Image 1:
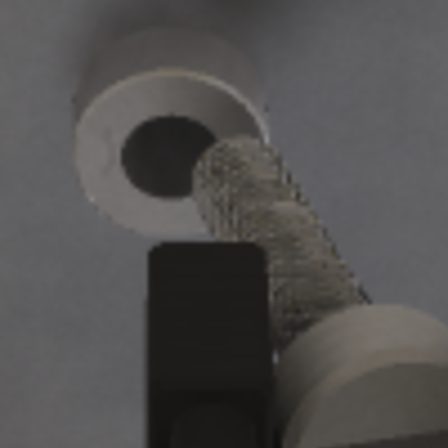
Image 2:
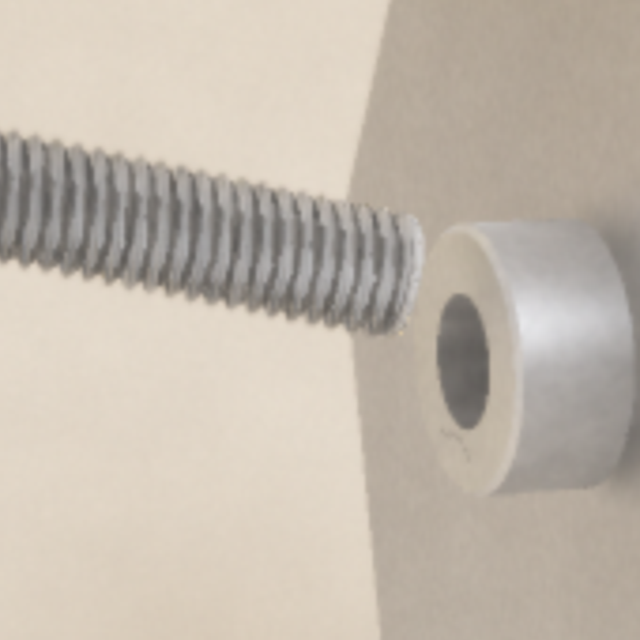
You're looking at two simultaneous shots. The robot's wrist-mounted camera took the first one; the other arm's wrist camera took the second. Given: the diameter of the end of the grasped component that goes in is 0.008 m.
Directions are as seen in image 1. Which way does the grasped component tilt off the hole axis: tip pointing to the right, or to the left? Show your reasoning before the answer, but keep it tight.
Tip at [236, 178]
30 mm back along its center line: [338, 354]
If it were straight, that would be at [247, 402]
The difference has a component of 91.8 px to the right
At about 13.99 px/mm, that's 91.8 / 13.99 = 6.6 mm
Its back end leans asin(6.6 / 30) = 13° that way, so its tip points to the left
Answer: left
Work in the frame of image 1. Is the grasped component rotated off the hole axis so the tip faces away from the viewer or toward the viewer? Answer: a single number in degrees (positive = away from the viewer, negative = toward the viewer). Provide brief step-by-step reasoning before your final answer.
Tip at [236, 178]
30 mm back along its center line: [338, 354]
If it were straight, that would be at [247, 402]
The difference has a component of 37.4 px toward the viewer
At about 10.94 px/mm, that's 37.4 / 10.94 = 3.4 mm
Its back end leans asin(3.4 / 30) = 7° that way, so its tip points away from the viewer
Answer: 7
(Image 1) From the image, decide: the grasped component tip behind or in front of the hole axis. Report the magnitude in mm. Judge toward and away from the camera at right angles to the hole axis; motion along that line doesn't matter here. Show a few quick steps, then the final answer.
Image 1: tip at [236, 178], hole at [171, 157]
Image 2: tip at [401, 277], hole at [463, 361]
Let g be the gap along the axis, d the offset away from image 1's camera, and s the offset to the right in image 1
s ≈ 5.4 mm
In image 1 it looks 1.7 mm out along the axis: 0.53 g + 0.85 d - 0.02 s = 1.7
In image 2 it looks 3.4 mm out along the axis: 0.92 g - 0.37 d - 0.11 s = 3.4
Solving: g = 4.2 mm, d = -0.5 mm
Answer: in front, 0.5 mm
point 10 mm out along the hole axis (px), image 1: [171, 223]
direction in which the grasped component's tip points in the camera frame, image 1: [-0.22, -0.27, 0.94]
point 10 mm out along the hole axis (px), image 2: [312, 372]
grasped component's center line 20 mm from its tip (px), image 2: [85, 213]
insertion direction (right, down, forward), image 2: [0.91, -0.12, 0.40]
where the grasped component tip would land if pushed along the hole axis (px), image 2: [464, 274]
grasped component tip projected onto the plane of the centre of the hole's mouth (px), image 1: [235, 151]
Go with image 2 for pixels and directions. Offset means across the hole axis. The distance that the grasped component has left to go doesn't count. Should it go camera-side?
No.
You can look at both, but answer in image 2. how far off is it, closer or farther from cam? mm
closer, 1.1 mm
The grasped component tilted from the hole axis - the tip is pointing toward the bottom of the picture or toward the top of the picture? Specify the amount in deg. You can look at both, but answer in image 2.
down, 14 deg
